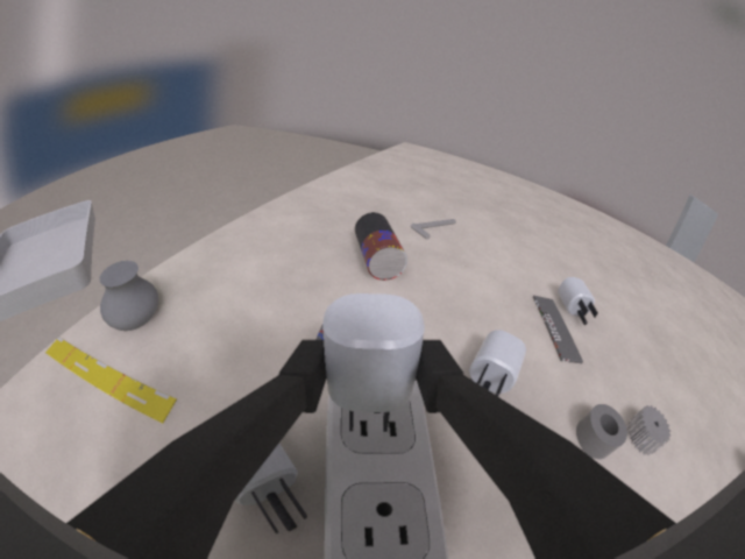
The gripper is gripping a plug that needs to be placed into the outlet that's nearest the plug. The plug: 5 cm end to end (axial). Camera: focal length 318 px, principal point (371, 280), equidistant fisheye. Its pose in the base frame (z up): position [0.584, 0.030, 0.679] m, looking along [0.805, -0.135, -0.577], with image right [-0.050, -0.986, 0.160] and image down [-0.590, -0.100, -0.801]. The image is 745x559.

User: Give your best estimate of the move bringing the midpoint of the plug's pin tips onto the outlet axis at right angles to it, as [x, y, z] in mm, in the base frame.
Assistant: [6.0, -6.5, 0.0]
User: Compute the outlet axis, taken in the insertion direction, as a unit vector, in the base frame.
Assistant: [0.00, 0.00, -1.00]
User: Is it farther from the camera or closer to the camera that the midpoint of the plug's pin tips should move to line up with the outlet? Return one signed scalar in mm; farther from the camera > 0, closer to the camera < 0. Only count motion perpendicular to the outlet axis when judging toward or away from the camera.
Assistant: 7.8
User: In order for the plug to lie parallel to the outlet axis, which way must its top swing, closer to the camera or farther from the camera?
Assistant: closer
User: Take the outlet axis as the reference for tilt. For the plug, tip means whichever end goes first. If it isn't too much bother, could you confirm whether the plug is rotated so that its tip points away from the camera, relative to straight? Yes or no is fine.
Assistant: No
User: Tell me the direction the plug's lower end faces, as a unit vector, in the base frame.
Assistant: [-0.10, -0.12, -0.99]
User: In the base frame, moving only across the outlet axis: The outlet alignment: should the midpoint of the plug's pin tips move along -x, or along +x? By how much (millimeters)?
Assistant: +x, 6.0 mm
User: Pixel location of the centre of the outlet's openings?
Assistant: (377, 418)
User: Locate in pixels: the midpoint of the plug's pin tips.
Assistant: (368, 415)
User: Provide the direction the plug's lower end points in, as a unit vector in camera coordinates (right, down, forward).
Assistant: [-0.04, 0.86, 0.51]
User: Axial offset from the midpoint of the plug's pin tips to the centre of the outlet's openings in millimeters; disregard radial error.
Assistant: 13.5 mm
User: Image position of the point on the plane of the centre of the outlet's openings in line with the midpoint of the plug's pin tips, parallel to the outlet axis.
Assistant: (363, 430)
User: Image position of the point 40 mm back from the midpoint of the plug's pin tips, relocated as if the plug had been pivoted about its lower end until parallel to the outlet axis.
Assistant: (388, 349)
